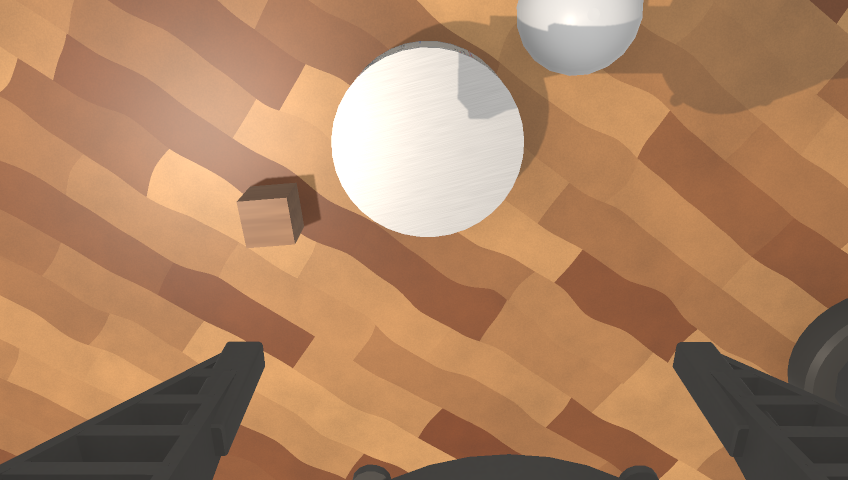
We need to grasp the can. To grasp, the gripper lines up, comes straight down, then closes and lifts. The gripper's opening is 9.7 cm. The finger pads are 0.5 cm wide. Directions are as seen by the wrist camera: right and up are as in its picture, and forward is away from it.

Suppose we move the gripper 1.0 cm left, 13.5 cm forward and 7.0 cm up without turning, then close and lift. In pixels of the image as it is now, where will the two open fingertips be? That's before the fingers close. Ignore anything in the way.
(318, 145) and (530, 145)

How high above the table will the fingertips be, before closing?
2.4 cm

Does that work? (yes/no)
yes
